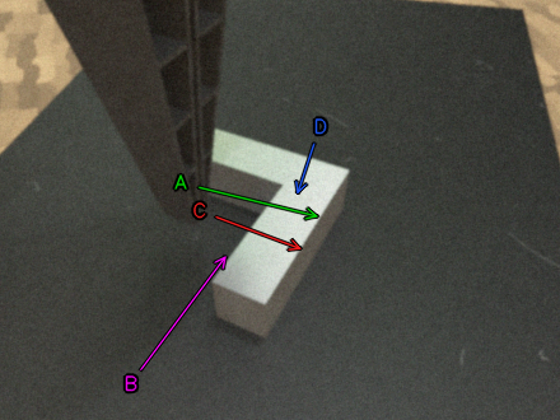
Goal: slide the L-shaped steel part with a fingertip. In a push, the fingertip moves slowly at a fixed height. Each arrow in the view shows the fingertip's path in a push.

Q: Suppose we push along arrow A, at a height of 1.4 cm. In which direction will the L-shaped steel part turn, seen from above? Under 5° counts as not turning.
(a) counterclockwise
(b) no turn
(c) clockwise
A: b
